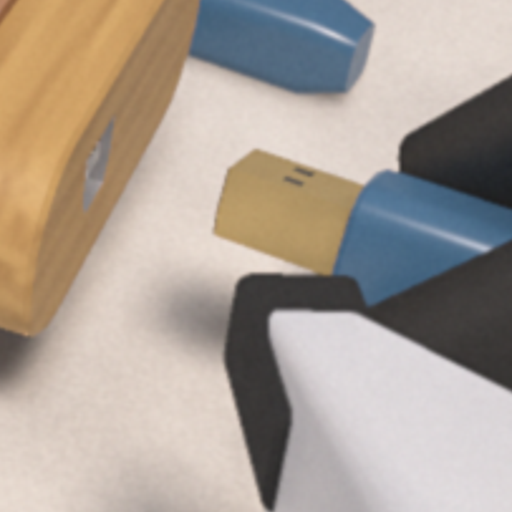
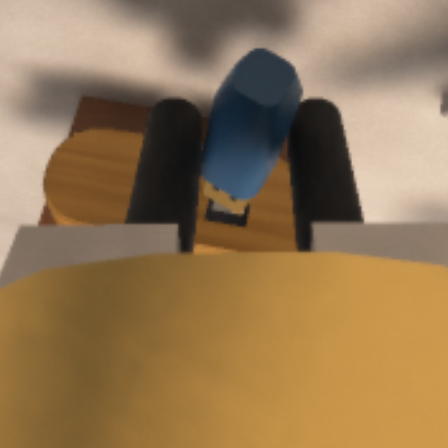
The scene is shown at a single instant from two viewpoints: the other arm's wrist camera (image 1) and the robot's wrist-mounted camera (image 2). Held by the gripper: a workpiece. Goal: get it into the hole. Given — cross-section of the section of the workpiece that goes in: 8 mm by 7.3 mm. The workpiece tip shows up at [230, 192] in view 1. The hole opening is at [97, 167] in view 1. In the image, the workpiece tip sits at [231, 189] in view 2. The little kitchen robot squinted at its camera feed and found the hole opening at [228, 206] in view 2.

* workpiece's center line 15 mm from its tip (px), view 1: [385, 246]
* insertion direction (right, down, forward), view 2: [-0.05, 0.50, 0.87]
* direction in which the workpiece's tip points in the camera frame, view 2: [-0.17, 0.47, 0.87]
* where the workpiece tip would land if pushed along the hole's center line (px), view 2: [231, 217]
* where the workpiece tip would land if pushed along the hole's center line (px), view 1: [96, 155]
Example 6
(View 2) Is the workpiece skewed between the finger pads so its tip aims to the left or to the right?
left
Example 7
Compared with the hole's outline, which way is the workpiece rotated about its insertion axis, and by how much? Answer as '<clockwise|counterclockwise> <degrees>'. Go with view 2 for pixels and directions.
clockwise 18
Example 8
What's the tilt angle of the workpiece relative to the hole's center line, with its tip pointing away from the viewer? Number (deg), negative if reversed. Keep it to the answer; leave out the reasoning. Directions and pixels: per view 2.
2
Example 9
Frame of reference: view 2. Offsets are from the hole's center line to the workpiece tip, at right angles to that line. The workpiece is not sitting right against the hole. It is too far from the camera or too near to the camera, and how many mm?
Too near to the camera, by 2.4 mm.
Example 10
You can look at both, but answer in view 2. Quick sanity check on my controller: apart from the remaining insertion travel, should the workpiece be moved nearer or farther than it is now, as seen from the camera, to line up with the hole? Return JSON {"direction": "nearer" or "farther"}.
{"direction": "farther"}
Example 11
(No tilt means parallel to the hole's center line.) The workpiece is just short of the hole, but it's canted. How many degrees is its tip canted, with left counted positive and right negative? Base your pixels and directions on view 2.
+7°
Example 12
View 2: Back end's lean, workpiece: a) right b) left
a
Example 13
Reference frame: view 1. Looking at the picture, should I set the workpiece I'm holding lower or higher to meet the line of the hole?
lower
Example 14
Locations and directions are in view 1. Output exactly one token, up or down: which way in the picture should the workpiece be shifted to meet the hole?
down
